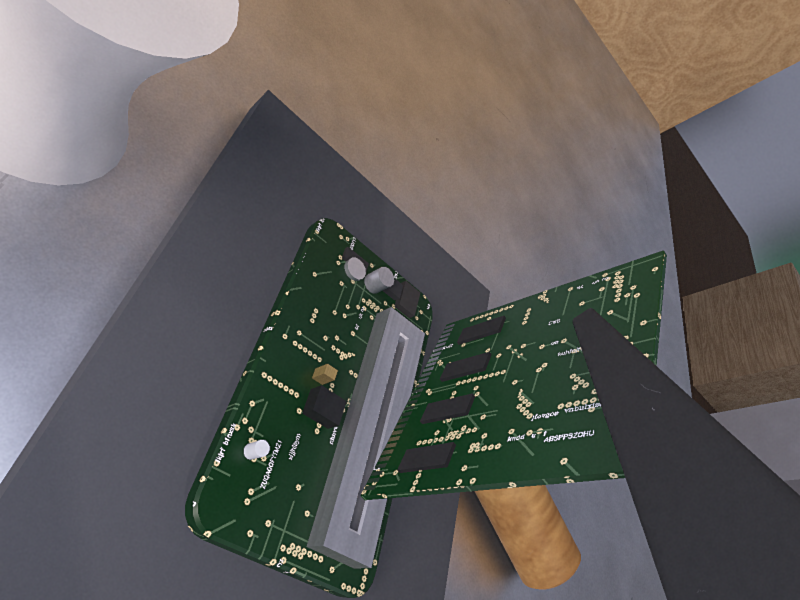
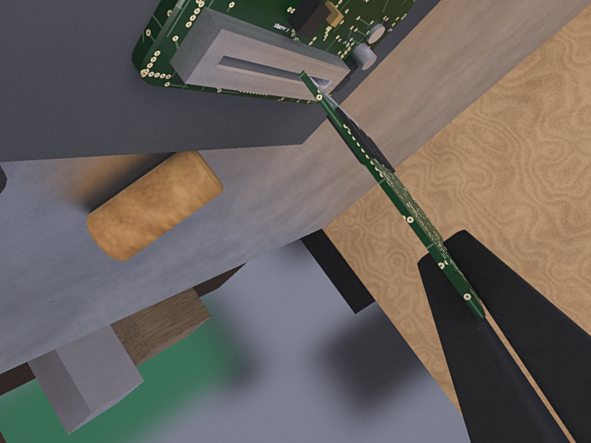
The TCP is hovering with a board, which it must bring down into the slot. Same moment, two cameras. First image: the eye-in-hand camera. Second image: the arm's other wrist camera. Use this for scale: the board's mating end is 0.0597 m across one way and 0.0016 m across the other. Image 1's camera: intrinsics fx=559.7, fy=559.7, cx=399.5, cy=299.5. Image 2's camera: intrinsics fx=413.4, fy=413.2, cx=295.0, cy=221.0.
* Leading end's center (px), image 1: (410,400)
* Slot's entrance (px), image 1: (382,422)
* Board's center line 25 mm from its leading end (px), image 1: (487,381)
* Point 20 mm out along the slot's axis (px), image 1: (433,408)
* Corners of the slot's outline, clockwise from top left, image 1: (401,334), (407,339), (358,531), (350,527)
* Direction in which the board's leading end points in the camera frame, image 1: [-0.71, 0.29, 0.65]
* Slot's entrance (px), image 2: (285,75)
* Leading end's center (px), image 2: (333,103)
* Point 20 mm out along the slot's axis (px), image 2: (324,124)
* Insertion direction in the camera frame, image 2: [-0.58, -0.79, 0.17]
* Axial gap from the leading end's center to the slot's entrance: 18 mm
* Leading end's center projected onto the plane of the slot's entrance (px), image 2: (298,59)
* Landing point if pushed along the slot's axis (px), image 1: (366,413)
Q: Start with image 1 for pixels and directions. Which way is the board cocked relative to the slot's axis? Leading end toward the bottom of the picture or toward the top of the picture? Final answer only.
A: Up
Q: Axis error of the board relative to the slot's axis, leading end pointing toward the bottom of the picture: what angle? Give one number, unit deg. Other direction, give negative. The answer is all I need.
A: -2
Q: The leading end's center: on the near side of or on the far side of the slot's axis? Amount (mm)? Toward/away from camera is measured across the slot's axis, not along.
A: Near side, 5 mm
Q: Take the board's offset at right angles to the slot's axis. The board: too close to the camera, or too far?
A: Too close
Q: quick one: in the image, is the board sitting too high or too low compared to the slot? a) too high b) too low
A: a
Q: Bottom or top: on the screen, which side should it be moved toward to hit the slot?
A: bottom
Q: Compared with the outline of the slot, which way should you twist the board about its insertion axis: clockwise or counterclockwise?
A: Twist it counterclockwise.
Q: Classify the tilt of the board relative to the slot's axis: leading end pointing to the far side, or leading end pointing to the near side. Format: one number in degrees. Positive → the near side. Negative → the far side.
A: 1
